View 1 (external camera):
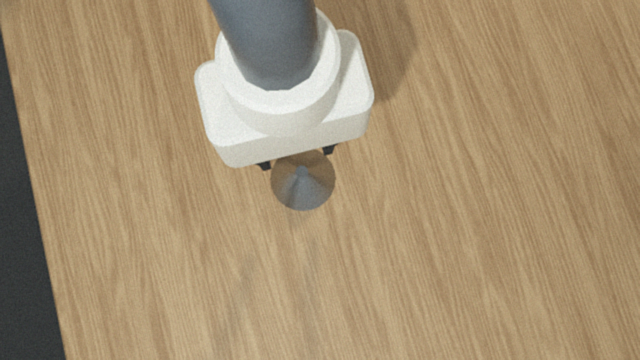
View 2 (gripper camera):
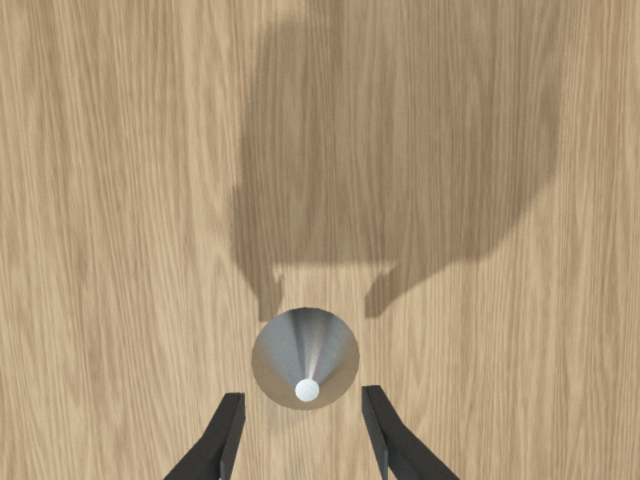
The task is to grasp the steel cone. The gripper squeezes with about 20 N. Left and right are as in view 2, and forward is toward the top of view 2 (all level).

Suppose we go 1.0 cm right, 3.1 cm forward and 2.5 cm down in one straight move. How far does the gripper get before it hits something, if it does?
All the way
